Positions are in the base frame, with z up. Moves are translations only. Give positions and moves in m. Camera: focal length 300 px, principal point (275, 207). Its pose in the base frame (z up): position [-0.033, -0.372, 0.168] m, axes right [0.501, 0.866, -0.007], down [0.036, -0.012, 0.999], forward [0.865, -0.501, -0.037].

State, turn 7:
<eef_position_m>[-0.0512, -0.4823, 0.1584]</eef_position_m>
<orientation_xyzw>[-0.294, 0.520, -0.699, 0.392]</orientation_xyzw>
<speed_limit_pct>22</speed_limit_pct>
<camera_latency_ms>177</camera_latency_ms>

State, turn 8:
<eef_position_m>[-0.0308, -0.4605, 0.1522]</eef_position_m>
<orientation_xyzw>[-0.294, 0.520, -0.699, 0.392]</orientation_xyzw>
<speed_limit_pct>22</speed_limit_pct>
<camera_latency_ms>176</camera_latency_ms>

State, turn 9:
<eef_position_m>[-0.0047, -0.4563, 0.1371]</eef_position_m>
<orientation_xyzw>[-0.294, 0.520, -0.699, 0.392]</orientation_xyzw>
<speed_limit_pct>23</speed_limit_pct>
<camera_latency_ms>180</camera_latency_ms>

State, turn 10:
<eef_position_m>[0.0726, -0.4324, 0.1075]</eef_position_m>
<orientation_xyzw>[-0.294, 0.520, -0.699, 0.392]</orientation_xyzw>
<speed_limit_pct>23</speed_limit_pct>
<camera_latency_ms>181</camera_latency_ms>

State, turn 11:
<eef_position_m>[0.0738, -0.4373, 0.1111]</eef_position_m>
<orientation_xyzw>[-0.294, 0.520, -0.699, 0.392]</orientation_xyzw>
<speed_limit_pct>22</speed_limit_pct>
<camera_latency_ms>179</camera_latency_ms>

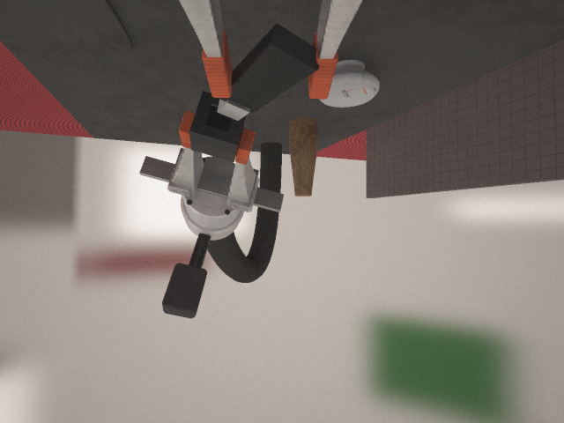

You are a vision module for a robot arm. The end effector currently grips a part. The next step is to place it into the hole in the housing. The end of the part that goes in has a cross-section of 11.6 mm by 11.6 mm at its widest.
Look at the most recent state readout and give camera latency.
179 ms
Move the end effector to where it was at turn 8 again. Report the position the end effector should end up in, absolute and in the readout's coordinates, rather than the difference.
[-0.0308, -0.4605, 0.1522]
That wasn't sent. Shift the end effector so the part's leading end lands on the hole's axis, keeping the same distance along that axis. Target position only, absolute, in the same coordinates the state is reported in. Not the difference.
[0.0710, -0.4405, 0.1104]
